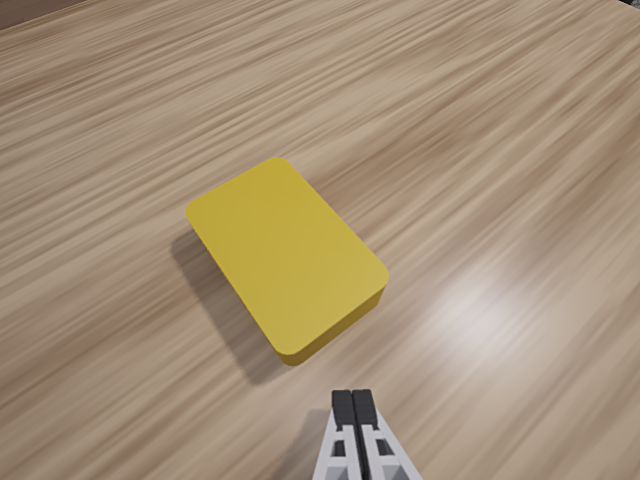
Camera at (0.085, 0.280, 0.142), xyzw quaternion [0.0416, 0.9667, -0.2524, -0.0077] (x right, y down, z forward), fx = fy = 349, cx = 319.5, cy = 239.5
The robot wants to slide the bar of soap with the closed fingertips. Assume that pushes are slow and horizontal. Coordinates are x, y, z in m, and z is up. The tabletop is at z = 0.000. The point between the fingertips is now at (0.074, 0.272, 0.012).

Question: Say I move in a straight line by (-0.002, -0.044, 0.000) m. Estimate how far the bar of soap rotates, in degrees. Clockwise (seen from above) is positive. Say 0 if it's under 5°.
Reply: -15

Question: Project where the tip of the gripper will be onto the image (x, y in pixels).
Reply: (341, 282)

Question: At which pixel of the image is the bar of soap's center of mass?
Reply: (284, 253)

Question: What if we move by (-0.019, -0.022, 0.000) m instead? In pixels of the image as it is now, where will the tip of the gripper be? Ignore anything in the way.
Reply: (394, 333)

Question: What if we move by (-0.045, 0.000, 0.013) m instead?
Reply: (496, 388)
